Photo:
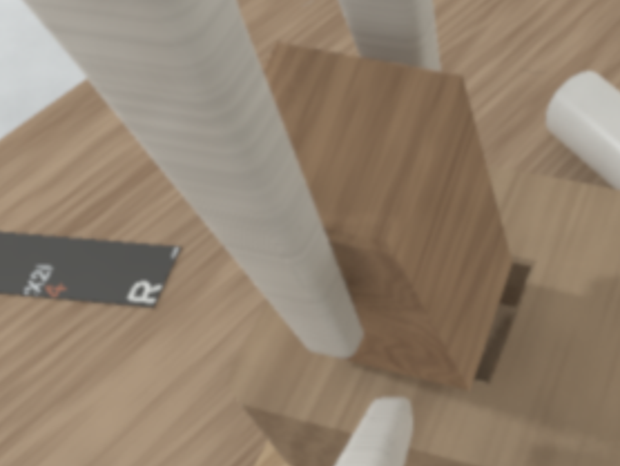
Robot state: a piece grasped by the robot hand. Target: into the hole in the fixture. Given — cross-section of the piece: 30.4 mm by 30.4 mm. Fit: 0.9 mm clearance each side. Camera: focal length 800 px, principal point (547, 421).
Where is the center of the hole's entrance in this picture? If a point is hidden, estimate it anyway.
(441, 304)
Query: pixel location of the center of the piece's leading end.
(425, 311)
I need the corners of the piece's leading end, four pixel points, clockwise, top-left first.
(386, 241), (506, 267), (467, 386), (343, 355)
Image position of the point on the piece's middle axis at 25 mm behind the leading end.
(394, 254)
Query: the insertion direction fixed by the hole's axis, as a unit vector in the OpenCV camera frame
[0.05, 0.47, 0.88]
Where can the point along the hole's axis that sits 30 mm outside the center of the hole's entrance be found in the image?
(416, 209)
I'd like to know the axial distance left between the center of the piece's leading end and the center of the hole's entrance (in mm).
5
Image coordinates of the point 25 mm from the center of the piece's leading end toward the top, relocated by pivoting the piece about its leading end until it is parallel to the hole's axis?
(401, 232)
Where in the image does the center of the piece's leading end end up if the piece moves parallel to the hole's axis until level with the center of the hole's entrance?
(429, 323)
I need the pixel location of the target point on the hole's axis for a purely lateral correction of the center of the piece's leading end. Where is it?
(438, 291)
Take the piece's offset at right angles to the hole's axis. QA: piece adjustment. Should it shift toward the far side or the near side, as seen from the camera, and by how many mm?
Far side, 4 mm
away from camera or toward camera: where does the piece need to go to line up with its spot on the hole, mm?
away from camera, 4 mm
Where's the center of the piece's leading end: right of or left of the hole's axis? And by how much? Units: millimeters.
4 mm left
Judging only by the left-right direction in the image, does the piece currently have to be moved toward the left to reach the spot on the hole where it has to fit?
No
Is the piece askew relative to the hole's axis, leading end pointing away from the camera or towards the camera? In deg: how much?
10° away
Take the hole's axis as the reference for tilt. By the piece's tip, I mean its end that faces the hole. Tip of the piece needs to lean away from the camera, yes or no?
No
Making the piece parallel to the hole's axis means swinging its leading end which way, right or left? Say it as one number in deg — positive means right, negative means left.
-6
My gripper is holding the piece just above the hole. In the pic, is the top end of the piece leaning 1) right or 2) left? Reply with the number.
2
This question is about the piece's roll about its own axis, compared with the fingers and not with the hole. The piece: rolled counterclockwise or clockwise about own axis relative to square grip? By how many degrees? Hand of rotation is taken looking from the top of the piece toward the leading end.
0°
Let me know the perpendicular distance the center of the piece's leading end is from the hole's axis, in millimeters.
6
